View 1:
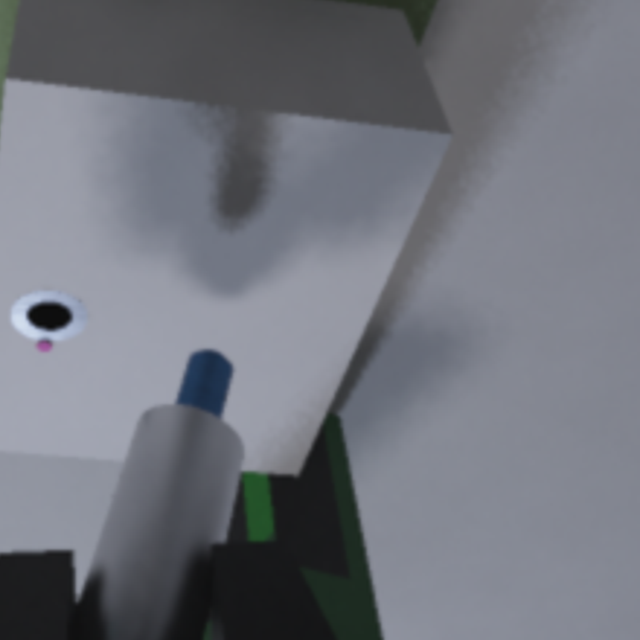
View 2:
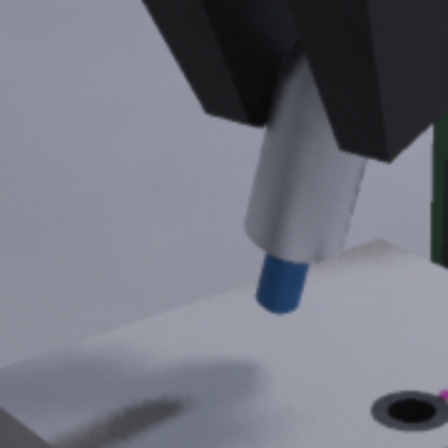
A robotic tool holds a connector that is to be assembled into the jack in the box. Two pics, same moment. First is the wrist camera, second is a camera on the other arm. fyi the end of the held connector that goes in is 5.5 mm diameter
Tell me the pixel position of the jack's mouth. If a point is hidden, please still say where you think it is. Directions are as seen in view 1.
[49, 316]

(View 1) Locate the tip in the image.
[212, 359]

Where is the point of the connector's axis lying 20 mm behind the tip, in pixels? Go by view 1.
[169, 516]

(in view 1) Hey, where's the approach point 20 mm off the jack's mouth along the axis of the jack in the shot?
[36, 461]

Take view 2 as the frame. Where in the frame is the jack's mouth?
[411, 411]

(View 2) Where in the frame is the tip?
[276, 304]

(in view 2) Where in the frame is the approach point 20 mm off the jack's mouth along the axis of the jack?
[414, 255]

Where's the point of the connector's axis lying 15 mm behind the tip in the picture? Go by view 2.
[301, 204]

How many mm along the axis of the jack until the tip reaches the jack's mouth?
8.1 mm

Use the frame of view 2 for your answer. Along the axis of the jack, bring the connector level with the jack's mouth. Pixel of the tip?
[276, 363]

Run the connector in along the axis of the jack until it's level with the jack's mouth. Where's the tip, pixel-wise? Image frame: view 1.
[208, 306]

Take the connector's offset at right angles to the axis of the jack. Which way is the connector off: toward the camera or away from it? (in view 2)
Away from the camera, 11.7 mm.

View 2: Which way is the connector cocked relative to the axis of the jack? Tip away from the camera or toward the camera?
Away

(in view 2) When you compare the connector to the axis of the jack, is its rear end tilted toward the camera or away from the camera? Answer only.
Toward

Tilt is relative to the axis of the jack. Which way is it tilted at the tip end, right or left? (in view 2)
left

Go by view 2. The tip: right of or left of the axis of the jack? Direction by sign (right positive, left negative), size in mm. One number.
-16.2

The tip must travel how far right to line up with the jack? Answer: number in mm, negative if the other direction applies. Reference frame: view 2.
+16.2
